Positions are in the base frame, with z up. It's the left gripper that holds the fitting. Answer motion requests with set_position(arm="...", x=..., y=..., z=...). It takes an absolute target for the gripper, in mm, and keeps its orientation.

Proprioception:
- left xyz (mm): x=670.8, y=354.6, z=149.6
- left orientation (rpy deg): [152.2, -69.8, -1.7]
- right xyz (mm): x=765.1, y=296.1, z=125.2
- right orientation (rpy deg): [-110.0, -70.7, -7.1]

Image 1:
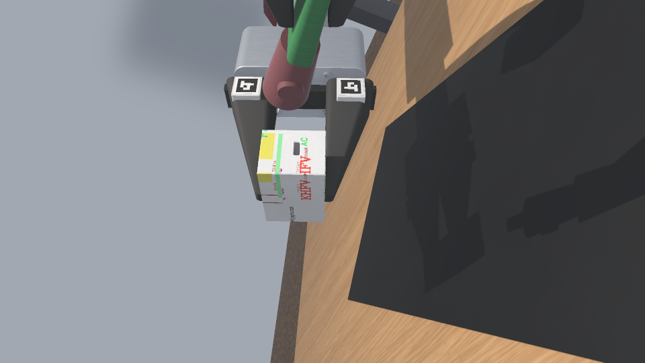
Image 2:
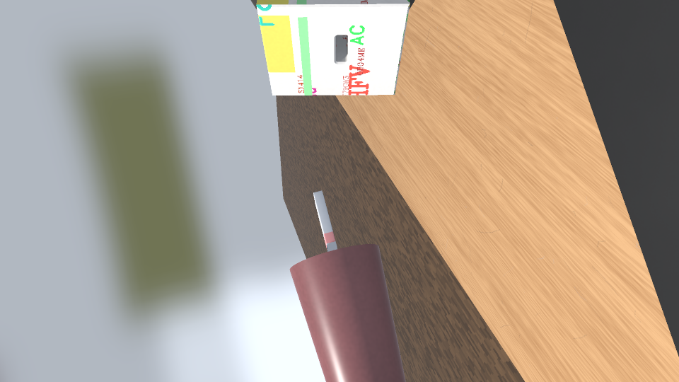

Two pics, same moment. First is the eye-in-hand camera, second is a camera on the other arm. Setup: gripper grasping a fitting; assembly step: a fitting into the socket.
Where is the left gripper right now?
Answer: x=670.8, y=354.6, z=149.6
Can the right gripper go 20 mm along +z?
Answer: set_position(arm="right", x=765.1, y=296.1, z=145.2)
